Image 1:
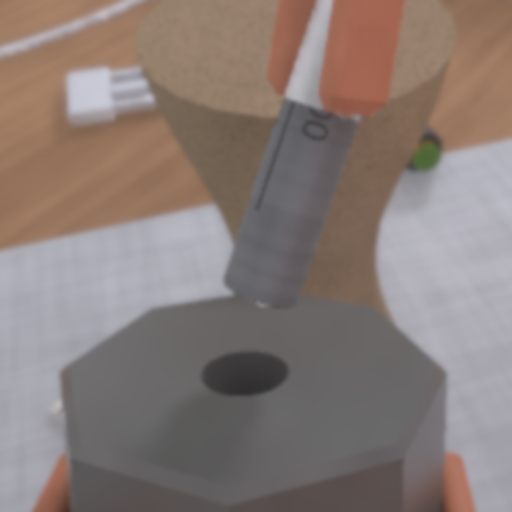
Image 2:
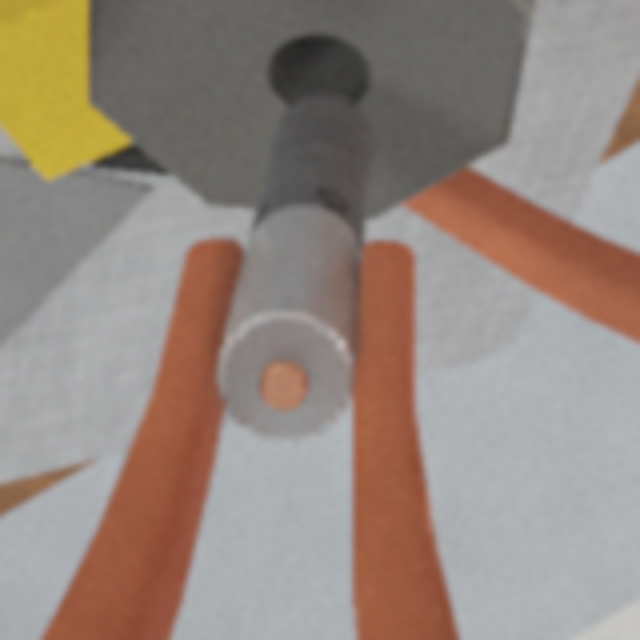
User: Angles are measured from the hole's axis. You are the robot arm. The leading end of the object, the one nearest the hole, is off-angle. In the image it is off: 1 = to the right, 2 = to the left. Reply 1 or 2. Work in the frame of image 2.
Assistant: 1
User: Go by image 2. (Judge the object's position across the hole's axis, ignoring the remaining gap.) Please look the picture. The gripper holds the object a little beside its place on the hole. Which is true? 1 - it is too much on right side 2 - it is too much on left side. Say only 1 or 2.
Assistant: 1
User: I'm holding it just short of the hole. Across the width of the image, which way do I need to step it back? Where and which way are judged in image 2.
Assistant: To the left.
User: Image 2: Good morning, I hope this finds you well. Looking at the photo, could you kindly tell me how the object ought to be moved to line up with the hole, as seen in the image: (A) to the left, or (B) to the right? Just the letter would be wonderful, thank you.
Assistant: A
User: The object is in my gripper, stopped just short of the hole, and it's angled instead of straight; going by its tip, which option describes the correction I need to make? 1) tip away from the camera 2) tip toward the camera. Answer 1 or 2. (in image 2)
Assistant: 2
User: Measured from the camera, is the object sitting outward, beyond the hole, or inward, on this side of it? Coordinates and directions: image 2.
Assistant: Inward
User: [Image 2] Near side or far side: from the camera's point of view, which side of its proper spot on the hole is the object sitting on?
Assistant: Near side
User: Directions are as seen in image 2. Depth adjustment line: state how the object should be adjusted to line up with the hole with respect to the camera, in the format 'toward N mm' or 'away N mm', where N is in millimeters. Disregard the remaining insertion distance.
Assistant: away 1.8 mm
